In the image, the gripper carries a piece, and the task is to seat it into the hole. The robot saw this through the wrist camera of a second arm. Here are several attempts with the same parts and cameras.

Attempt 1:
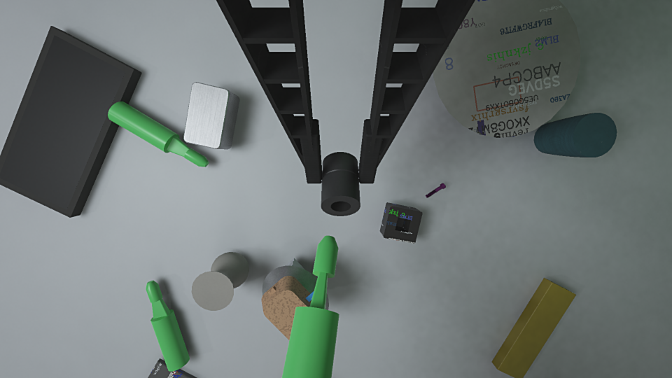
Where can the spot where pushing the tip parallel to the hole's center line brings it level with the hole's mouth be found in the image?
(329, 208)

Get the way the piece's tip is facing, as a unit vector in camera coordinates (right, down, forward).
[0.14, -0.84, 0.52]

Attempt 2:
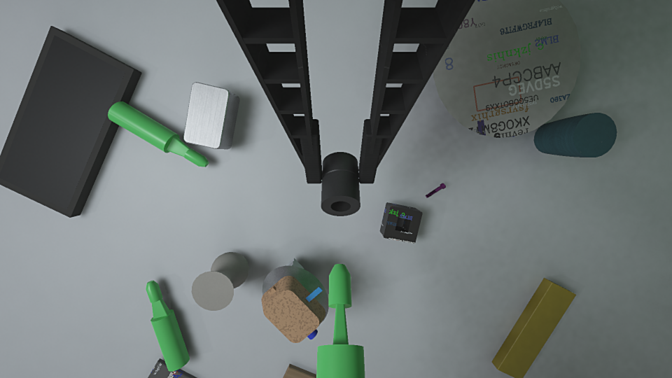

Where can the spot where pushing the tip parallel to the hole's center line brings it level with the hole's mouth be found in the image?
(339, 211)

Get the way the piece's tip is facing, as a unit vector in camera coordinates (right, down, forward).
[0.00, -0.82, 0.57]

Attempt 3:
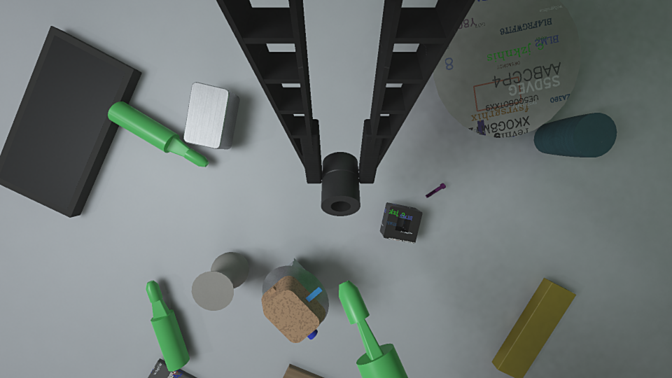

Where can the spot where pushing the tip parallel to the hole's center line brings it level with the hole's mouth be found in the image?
(343, 219)

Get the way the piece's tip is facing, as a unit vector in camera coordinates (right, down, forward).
[-0.41, -0.87, 0.28]

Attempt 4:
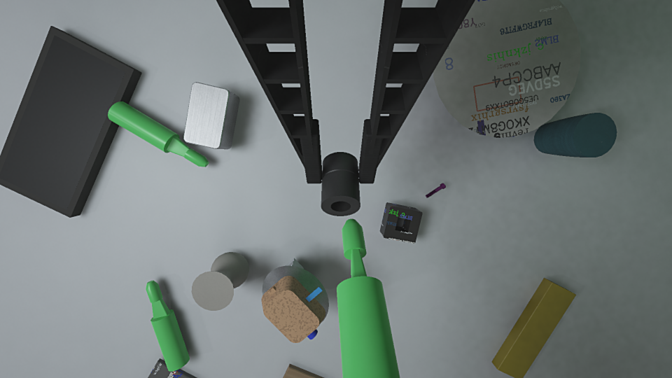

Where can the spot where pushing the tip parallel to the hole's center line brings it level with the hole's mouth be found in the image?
(350, 205)

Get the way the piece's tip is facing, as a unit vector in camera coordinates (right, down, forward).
[-0.06, -0.71, 0.70]

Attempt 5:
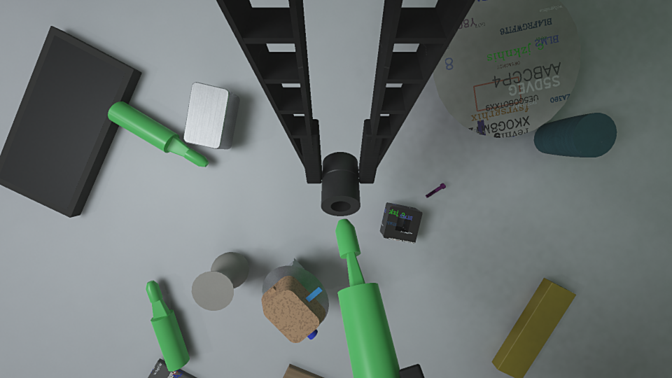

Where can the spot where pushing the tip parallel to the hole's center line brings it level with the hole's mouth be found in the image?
(342, 209)

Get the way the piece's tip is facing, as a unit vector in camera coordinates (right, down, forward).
[-0.19, -0.85, 0.49]

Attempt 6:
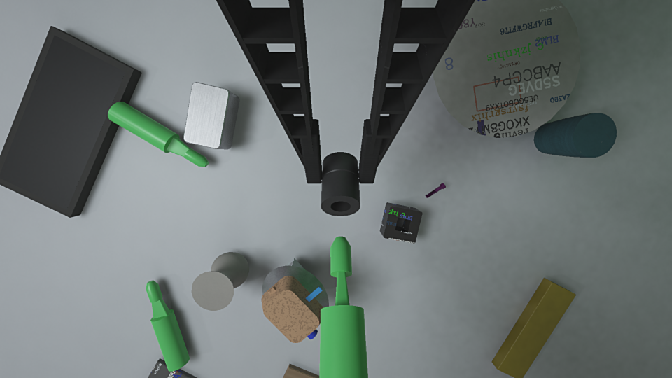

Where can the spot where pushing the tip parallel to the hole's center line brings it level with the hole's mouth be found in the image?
(340, 211)

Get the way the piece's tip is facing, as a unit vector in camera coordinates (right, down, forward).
[-0.01, -0.82, 0.57]

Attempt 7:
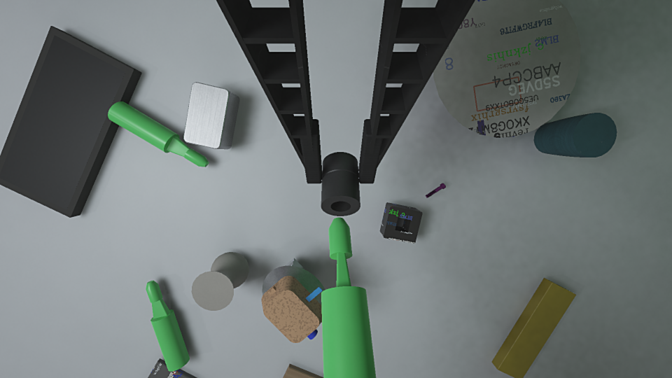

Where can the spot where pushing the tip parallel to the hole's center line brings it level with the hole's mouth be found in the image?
(338, 201)

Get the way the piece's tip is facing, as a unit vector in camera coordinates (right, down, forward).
[-0.06, -0.83, 0.55]

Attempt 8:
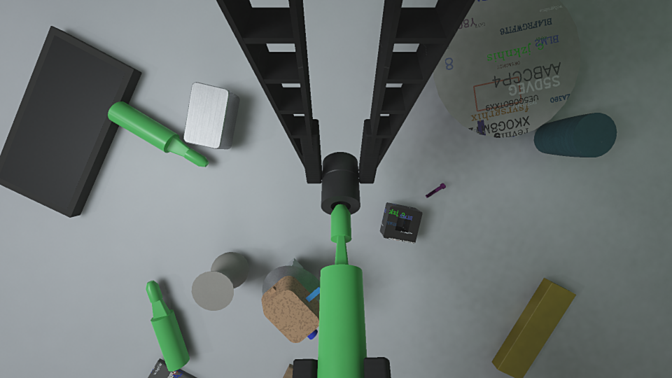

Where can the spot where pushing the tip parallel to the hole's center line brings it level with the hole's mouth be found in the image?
(340, 206)

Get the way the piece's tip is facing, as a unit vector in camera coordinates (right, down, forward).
[0.00, -0.82, 0.57]
